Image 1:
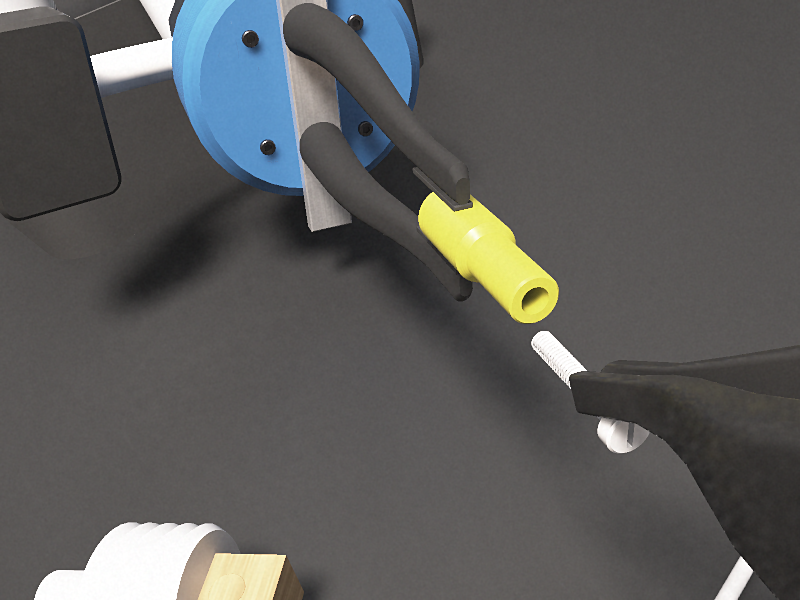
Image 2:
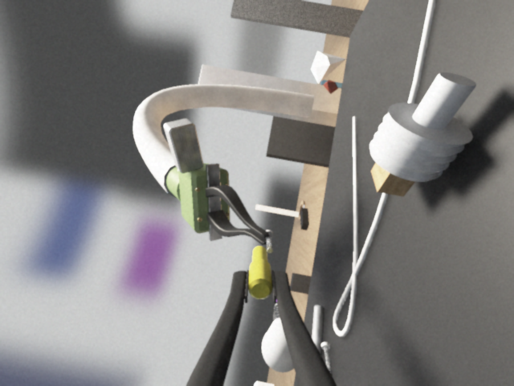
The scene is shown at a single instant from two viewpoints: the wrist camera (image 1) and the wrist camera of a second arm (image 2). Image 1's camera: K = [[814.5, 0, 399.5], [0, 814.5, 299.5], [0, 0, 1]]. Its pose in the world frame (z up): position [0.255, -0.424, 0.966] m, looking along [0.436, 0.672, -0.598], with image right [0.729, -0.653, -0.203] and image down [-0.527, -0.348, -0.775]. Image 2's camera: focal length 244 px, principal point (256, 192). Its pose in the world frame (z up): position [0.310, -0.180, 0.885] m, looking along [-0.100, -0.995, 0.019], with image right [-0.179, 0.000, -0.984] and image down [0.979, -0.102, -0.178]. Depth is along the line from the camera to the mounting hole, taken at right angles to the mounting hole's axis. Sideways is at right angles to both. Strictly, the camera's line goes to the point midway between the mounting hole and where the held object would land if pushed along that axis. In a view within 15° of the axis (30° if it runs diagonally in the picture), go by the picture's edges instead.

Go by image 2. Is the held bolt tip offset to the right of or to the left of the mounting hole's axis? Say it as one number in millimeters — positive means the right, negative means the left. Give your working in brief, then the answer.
Leading end at (269, 250), mounting hole at (260, 252)
Gap along the axis ≈ 2.3 mm
Pushed straight in, it lands at (270, 252)
Its miss has a component of 10.0 px to the right
Scale that way ≈ 1.49 px/mm
Offset = 10.0 / 1.49 = 6.7 mm
Answer: 6.7

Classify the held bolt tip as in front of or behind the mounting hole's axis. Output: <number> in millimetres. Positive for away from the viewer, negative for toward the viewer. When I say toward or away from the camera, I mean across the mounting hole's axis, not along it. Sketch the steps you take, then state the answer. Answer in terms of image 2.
Image 2: leading end at (269, 250), mounting hole at (260, 252)
Image 1: leading end at (541, 340), mounting hole at (535, 300)
Let g be the gap along the axis, d the offset away from image 2's camera, and s the offset to the right in image 2
s ≈ 6.7 mm
In image 2 it looks 0.9 mm out along the axis: 0.48 g - 0.88 d + 0.04 s = 0.9
In image 1 it looks 5.5 mm out along the axis: 0.66 g + 0.49 d + 0.56 s = 5.5
Solving: g = 2.3 mm, d = 0.5 mm
Answer: 0.5

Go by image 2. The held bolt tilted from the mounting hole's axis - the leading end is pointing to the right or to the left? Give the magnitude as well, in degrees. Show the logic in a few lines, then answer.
Leading end at (269, 250)
20 mm back along its center line: (268, 237)
If it were straight, that would be at (268, 237)
The difference has a component of 0.0 px to the left
At about 1.32 px/mm, that's 0.0 / 1.32 = 0.0 mm
Its rear end leans asin(0.0 / 20) = 0° that way
Answer: 0°

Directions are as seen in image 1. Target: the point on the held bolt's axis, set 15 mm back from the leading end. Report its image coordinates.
(587, 388)

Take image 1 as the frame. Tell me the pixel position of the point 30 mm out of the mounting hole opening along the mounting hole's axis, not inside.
(638, 401)

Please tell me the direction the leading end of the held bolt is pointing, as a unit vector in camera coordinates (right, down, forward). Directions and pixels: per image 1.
[-0.34, -0.47, 0.82]

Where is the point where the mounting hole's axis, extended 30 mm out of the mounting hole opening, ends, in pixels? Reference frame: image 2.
(259, 233)

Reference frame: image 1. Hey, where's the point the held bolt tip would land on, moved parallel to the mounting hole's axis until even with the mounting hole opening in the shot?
(534, 333)
